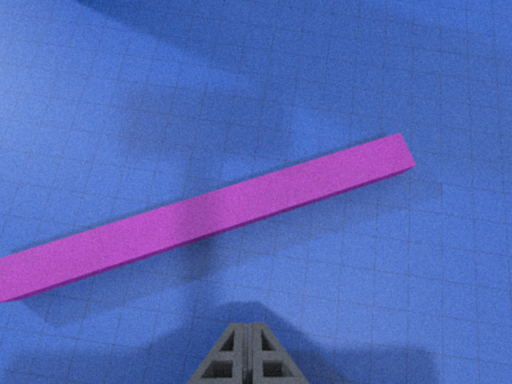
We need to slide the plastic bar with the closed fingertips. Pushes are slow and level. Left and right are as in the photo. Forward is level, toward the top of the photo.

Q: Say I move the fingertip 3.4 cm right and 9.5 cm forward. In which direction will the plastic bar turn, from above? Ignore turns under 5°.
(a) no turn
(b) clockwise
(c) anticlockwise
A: c

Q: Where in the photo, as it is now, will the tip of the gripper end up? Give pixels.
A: (322, 114)

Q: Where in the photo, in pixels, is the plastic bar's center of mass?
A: (217, 213)

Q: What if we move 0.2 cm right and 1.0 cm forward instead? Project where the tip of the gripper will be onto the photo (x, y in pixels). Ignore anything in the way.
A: (251, 308)
